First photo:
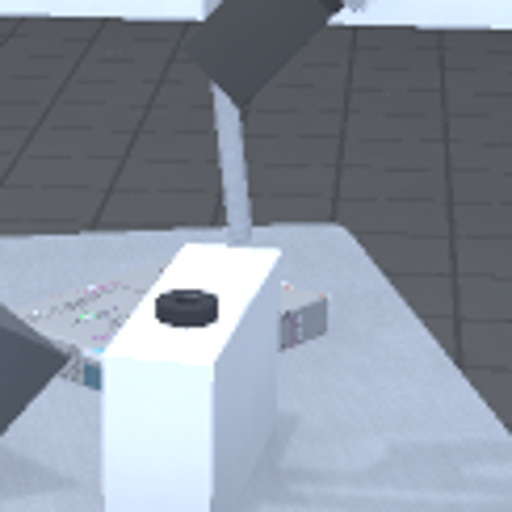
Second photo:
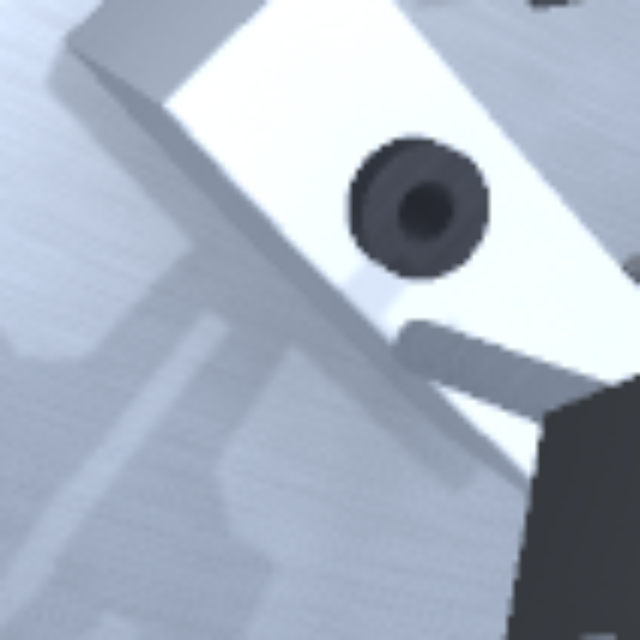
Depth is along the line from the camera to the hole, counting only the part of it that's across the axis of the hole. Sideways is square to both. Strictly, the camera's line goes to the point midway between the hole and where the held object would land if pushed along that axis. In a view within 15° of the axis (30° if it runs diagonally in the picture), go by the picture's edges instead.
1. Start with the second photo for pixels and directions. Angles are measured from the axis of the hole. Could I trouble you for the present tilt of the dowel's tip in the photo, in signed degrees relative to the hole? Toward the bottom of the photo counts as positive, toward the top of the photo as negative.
+7.5°

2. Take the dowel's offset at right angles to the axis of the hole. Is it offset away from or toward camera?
Toward

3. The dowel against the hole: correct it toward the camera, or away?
away

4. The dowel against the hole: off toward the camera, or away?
toward the camera

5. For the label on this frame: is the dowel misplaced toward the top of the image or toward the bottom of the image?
Bottom

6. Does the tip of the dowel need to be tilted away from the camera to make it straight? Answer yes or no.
yes
